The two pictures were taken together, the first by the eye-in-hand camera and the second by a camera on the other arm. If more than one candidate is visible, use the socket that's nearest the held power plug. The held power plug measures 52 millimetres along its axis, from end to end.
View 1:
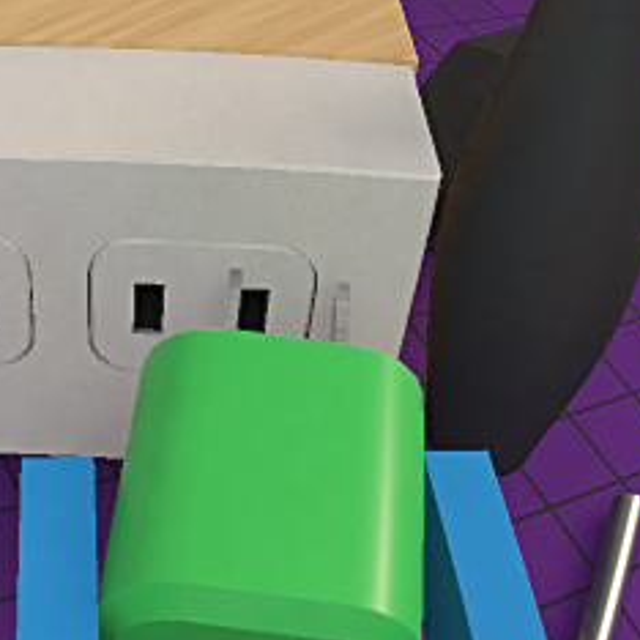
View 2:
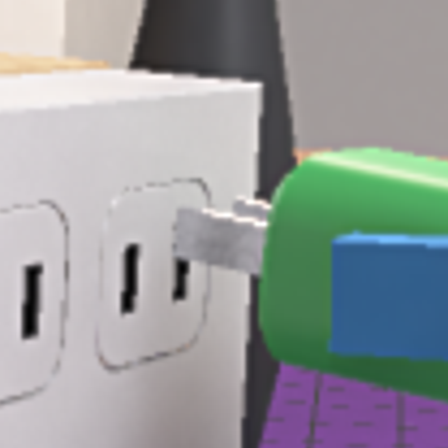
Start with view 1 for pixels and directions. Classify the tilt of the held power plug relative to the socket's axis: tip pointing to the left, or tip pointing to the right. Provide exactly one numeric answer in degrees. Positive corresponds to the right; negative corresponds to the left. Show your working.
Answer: Tip at x=287, y=291
30 mm back along its center line: x=269, y=496
If it were straight, that would be at x=301, y=488
The difference has a component of 31.7 px to the left
At about 9.72 px/mm, that's 31.7 / 9.72 = 3.3 mm
Its tail end leans asin(3.3 / 30) = 6° that way, so its tip points to the right
Answer: 6
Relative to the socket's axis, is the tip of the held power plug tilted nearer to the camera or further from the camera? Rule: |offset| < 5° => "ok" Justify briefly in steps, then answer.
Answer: If it were straight, the held power plug would be seen about 42° from end-on
It's seen about 44° from end-on
Its tail end leans 44 - 42 = 2° further from the camera, so its tip points nearer to the camera
Answer: ok
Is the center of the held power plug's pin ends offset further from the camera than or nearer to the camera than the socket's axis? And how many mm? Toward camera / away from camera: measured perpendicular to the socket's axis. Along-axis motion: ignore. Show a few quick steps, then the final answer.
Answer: View 1: tip at x=287, y=291, socket at x=200, y=311
View 2: tip at x=205, y=226, socket at x=156, y=272
Let g be the gap along the axis, d the offset away from view 1's camera, and s the offset to the right in view 1
s ≈ 10.6 mm
In view 1 it looks -2.5 mm out along the axis: 0.67 g + 0.74 d - 0.04 s = -2.5
In view 2 it looks -6.6 mm across the axis (down is positive): 0.96 d - 0.29 s = -6.6
Solving: g = 1.0 mm, d = -3.7 mm
Answer: Nearer, 3.7 mm
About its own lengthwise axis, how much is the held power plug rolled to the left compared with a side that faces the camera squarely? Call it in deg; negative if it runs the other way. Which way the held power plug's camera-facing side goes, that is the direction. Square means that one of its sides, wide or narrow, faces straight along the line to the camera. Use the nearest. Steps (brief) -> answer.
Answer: Across its tip, its midline runs from x=228, y=284 to x=346, y=299
Square to the camera, that would run from x=228, y=286 to x=346, y=297
So it's rolled about 3° to the right
Answer: -3
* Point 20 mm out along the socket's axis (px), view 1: x=200, y=434
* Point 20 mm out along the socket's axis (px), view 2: x=299, y=291
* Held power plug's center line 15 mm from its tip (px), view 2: x=303, y=247
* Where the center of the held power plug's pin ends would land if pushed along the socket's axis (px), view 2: x=198, y=225
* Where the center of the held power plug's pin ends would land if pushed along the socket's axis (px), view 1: x=287, y=286
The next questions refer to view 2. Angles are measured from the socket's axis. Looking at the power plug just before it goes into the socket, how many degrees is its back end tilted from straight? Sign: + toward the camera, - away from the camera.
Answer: +5°
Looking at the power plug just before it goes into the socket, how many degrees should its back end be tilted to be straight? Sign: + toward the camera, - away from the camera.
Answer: -5°
